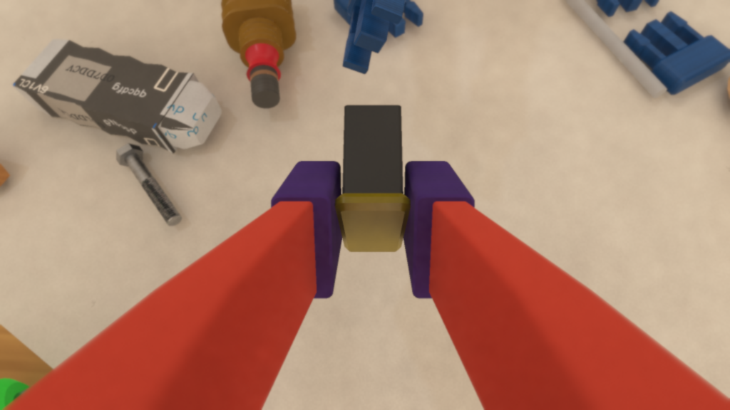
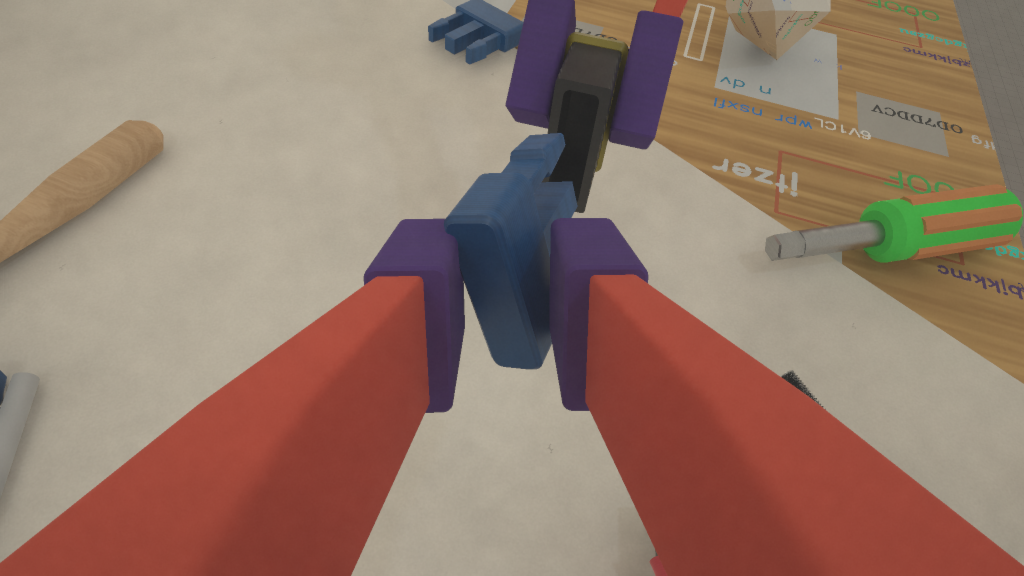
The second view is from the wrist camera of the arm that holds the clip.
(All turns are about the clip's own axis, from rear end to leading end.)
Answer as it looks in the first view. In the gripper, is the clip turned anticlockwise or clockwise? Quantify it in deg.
clockwise, 15.1 degrees

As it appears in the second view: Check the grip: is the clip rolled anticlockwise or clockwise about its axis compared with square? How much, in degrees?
anticlockwise, 15.1 degrees
